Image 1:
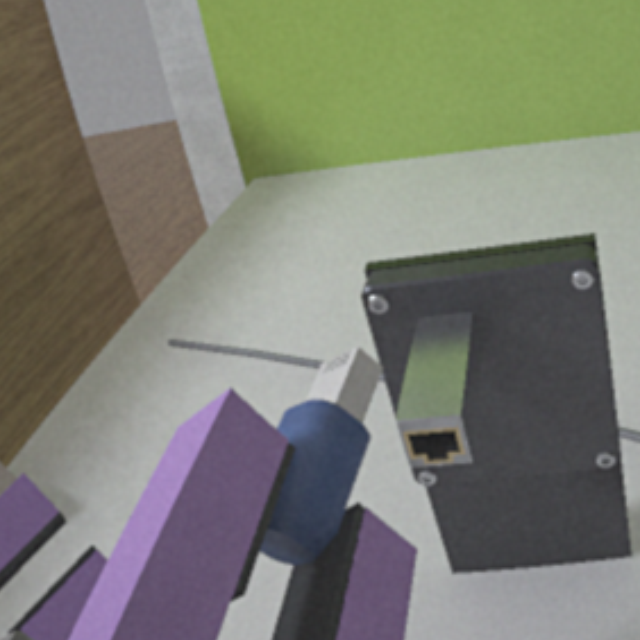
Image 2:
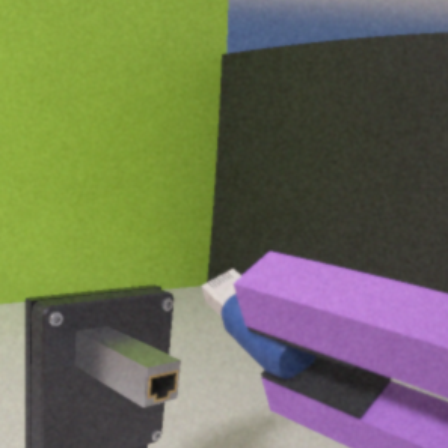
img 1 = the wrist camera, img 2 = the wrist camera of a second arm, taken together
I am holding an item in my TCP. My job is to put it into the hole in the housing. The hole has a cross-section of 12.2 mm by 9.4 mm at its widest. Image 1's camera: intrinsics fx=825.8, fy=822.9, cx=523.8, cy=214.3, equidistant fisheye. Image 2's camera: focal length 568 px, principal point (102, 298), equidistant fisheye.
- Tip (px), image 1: (352, 364)
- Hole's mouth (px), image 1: (434, 443)
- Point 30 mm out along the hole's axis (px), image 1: (421, 528)
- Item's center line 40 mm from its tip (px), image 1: (281, 539)
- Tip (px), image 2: (219, 285)
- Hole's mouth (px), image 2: (163, 384)
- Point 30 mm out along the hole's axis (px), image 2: (219, 413)
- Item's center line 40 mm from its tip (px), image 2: (294, 354)
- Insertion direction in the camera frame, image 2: [-0.55, -0.23, 0.80]
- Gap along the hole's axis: 27.6 mm
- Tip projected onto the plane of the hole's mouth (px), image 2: (163, 268)
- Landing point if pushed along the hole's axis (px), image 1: (375, 294)
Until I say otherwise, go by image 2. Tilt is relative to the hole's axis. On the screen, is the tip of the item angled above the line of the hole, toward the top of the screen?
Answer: Yes
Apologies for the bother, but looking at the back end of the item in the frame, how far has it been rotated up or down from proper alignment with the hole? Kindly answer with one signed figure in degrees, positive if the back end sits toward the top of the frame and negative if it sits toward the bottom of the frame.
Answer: -17.6°
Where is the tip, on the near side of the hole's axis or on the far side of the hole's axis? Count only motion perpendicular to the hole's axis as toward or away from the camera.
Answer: Near side
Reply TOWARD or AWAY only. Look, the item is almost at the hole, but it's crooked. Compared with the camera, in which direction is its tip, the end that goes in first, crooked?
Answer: AWAY
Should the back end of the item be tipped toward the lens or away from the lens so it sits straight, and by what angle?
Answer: Away from the lens, 5.4°
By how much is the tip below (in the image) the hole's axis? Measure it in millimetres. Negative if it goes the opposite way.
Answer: -38.4
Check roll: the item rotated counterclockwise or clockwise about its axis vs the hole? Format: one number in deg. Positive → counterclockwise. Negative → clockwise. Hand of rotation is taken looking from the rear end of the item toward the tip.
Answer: 29.7
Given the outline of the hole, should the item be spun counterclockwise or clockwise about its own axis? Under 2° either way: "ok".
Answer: Clockwise
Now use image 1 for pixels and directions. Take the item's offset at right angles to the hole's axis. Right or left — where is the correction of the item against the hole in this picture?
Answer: Right
